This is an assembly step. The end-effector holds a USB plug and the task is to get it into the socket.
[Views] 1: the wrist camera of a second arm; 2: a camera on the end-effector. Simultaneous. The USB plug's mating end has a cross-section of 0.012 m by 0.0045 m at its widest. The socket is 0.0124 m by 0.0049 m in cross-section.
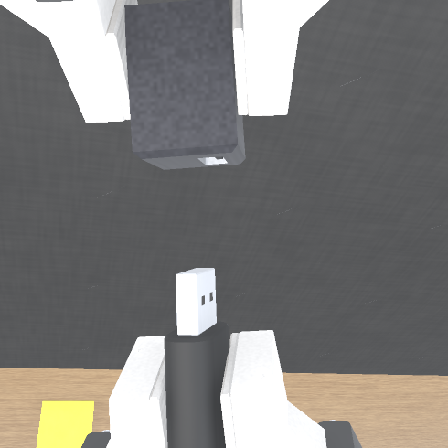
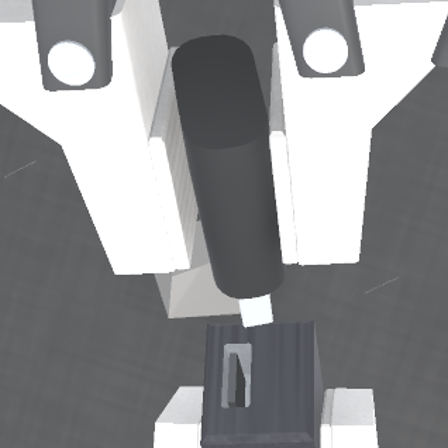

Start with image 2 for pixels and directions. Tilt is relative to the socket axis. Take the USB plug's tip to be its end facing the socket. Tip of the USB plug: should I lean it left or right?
Right.
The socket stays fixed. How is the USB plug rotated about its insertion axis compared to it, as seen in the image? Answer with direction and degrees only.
counterclockwise 11.3 degrees
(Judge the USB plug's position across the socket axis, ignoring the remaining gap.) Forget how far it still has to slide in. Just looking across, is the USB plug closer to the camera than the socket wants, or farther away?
farther away
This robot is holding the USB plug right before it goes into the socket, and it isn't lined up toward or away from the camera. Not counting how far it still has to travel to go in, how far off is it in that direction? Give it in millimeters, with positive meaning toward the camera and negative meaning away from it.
-1.2 mm
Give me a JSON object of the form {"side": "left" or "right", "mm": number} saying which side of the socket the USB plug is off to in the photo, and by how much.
{"side": "right", "mm": 6.0}
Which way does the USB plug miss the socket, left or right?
right
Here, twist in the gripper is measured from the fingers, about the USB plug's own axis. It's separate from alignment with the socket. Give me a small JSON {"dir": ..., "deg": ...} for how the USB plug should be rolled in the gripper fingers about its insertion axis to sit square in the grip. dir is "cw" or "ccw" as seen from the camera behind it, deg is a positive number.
{"dir": "cw", "deg": 9.7}
